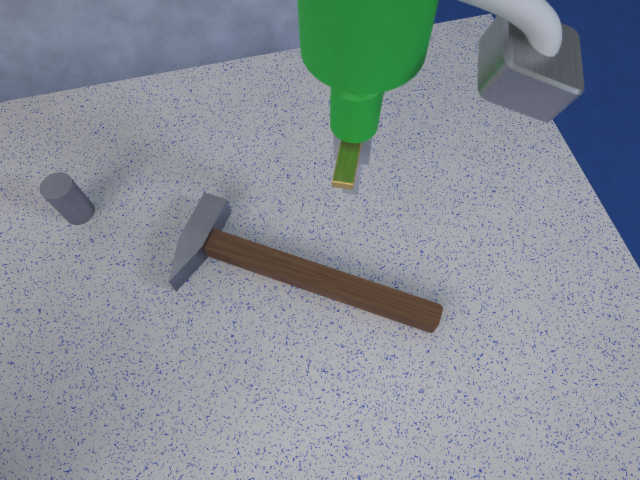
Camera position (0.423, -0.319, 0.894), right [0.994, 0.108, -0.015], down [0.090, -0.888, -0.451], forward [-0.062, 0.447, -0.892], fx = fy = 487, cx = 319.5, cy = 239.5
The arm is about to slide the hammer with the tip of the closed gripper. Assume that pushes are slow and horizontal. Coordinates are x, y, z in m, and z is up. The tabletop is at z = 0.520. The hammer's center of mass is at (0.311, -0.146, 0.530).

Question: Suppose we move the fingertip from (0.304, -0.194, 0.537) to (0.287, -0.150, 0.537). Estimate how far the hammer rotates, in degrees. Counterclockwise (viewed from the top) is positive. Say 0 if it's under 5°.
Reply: -31

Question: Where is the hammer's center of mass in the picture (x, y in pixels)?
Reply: (216, 240)
